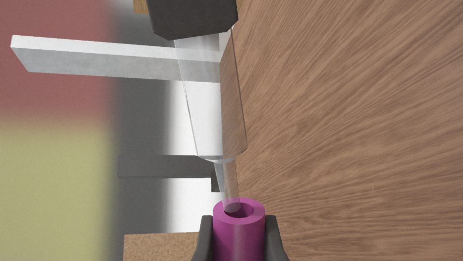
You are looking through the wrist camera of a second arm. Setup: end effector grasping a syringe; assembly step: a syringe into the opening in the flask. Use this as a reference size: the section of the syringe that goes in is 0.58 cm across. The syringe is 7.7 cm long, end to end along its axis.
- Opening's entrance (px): (238, 209)
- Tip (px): (232, 207)
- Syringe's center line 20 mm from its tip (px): (221, 141)
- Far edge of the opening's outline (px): (238, 202)
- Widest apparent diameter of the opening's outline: 30 px
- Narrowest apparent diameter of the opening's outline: 16 px
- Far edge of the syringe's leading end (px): (232, 203)
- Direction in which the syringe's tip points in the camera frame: [0.14, 0.93, 0.34]

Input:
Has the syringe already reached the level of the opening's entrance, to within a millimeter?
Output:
Yes
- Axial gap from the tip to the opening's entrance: 0.5 mm
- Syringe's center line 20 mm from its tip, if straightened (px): (232, 139)
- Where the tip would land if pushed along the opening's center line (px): (232, 209)

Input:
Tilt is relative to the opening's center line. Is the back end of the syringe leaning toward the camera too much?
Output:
Yes

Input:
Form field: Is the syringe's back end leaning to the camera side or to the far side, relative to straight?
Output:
The back end leans 3.1° to the camera side.

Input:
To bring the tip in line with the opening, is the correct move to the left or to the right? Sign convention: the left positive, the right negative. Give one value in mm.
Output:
-1.9
